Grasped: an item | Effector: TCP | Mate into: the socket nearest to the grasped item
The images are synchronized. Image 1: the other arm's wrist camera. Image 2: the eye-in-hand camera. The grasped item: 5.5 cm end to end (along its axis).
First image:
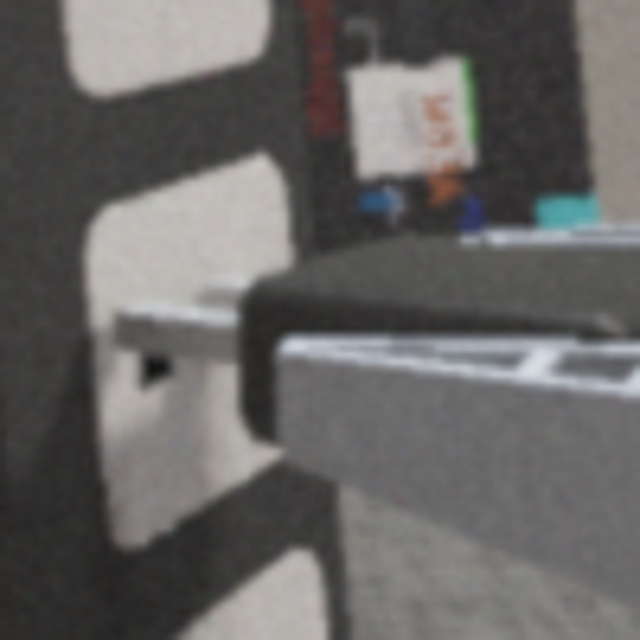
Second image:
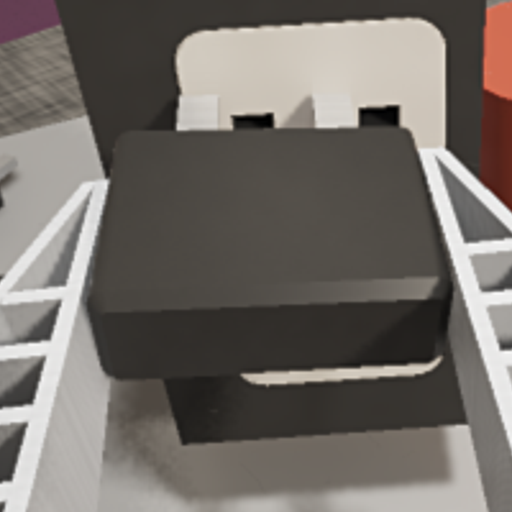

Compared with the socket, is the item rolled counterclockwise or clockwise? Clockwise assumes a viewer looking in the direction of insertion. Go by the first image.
Clockwise

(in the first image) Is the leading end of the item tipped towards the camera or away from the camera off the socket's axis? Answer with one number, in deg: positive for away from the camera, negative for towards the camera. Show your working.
If it were straight, the item would be seen about 58° from end-on
It's seen about 63° from end-on
Its rear end leans 63 - 58 = 5° away from the camera, so its leading end points towards the camera
Answer: -5

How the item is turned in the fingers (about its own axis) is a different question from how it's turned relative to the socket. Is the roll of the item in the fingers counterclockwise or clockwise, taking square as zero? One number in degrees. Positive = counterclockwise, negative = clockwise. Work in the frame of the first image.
-5

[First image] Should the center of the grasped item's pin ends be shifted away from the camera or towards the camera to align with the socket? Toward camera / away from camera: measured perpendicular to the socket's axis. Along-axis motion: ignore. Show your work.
The first image: leading end at [172, 310], socket at [205, 338]
The second image: leading end at [265, 103], socket at [317, 123]
Let g be the gap along the axis, d the offset away from the first image's camera, and s the offset downward in the first image
s ≈ -2.7 mm
In the first image it looks -3.8 mm out along the axis: 0.86 g + 0.51 d = -3.8
In the second image it looks -8.6 mm across the axis (right is positive): 0.98 d - 0.19 s = -8.6
Solving: g = 1.1 mm, d = -9.3 mm
Answer: Away

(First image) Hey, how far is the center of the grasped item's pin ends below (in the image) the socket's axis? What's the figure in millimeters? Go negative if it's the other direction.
-2.7

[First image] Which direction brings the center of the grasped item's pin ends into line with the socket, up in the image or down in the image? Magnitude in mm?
Down, 2.7 mm

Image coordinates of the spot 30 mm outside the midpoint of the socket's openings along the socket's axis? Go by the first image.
[450, 356]

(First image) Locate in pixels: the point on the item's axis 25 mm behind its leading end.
[385, 335]

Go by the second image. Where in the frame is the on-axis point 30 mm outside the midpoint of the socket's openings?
[317, 226]

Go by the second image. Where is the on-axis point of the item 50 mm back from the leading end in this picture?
[275, 313]

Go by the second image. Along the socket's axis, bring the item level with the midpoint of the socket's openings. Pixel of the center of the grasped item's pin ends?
[266, 100]

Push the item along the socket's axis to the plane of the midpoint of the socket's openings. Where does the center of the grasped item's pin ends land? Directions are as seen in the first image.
[164, 310]

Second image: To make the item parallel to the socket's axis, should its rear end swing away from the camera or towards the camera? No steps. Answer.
Towards

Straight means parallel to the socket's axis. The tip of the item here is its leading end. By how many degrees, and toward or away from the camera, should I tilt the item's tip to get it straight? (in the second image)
3 degrees, away from the camera.
